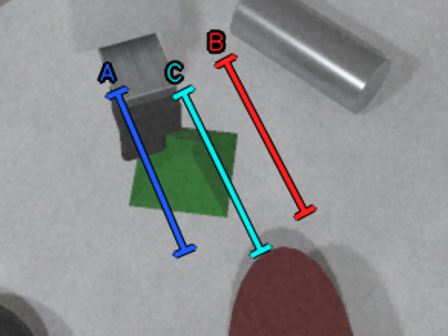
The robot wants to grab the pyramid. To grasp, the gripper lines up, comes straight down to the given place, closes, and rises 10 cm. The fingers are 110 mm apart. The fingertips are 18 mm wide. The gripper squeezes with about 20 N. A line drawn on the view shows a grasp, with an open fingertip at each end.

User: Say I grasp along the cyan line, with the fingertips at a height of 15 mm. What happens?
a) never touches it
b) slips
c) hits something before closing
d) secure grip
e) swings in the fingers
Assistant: b
